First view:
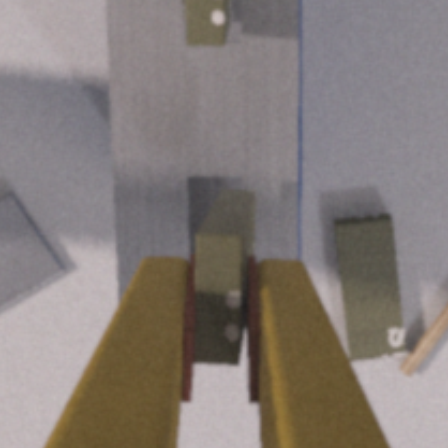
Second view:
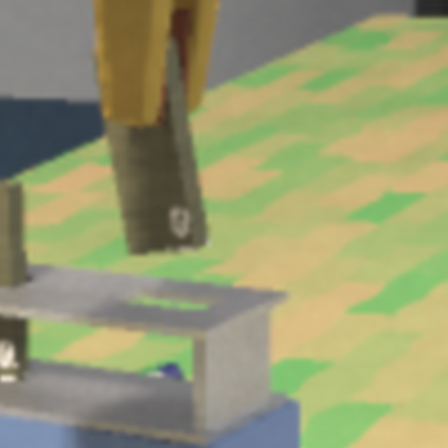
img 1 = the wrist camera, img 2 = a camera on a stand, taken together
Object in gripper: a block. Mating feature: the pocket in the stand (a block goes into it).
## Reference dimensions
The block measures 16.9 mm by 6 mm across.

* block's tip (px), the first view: (237, 236)
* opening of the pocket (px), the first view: (215, 230)
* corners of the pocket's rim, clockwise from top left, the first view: (186, 176), (242, 176), (243, 283), (189, 284)
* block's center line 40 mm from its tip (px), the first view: (220, 293)
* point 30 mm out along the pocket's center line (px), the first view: (207, 296)
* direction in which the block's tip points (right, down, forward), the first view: [0.06, -0.04, 1.00]
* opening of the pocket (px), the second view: (168, 299)
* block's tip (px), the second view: (169, 249)
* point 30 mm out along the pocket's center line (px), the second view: (166, 157)
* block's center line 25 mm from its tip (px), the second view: (148, 132)
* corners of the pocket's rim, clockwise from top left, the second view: (112, 299), (137, 288), (225, 298), (200, 310)
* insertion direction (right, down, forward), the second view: [0.06, 0.92, 0.38]
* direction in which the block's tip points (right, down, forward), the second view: [0.21, 0.93, 0.31]
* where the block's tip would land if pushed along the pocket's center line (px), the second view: (169, 293)
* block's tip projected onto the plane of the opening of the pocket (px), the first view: (238, 219)
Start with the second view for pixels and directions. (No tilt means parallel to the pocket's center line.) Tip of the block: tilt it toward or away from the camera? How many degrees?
Away, 3°
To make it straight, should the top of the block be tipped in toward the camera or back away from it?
It should be tipped 3 degrees in toward the camera.
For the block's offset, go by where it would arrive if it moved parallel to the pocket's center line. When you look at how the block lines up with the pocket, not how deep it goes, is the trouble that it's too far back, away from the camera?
Yes
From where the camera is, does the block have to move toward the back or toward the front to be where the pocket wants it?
front
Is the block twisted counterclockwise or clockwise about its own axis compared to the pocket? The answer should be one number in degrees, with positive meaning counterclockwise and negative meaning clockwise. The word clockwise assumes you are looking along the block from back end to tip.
-2
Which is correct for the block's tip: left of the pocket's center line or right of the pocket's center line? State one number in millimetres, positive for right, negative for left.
+0.3
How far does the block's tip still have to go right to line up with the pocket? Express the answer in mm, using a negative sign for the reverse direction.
-0.3
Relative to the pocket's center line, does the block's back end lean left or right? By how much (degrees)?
left, 9 degrees
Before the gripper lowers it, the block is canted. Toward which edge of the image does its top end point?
Left
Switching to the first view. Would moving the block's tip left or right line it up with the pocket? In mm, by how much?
left, 4.2 mm
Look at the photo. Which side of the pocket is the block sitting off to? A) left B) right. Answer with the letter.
B
